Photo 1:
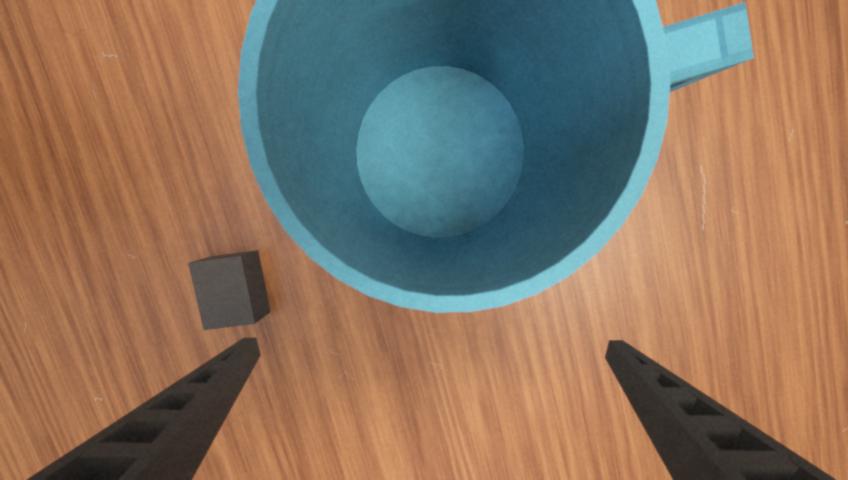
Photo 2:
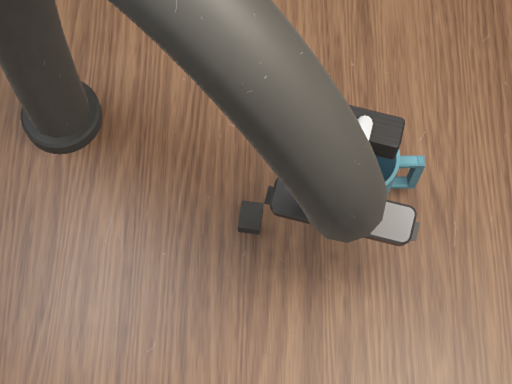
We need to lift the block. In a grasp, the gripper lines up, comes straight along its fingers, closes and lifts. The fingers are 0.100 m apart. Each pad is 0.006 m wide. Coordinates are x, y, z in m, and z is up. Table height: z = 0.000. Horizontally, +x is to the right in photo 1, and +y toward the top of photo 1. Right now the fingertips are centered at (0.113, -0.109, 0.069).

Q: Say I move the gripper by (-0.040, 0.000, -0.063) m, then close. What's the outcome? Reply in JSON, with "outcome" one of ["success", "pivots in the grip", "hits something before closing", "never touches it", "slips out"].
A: {"outcome": "hits something before closing"}

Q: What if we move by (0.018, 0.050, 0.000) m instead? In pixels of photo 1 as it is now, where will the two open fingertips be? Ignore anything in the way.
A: (311, 171) and (689, 170)

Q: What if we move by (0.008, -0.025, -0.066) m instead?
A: (345, 334) and (551, 335)

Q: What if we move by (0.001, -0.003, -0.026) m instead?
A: (296, 322) and (571, 324)

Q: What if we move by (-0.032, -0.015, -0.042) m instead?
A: (234, 334) and (474, 336)

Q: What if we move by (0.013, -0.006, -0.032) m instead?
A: (334, 324) and (599, 325)

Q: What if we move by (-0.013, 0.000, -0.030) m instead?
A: (262, 310) and (529, 312)

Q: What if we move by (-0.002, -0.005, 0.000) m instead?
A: (252, 363) and (598, 366)
